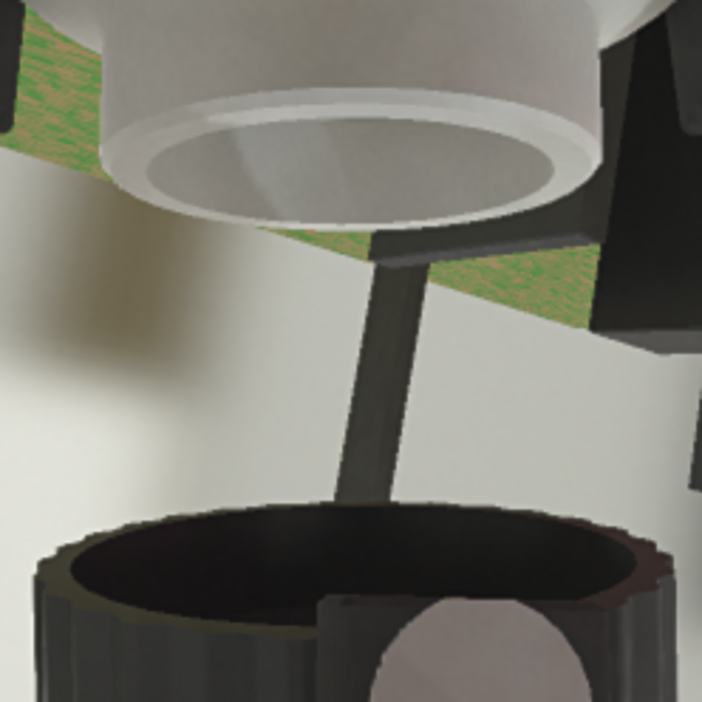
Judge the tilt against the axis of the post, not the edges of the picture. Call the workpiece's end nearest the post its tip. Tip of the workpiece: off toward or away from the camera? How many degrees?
Toward, 8°

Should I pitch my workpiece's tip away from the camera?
Yes.

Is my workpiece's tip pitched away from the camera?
No.

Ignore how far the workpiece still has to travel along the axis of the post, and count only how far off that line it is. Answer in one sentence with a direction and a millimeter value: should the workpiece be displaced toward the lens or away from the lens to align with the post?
It should be displaced 2.9 mm away from the lens.
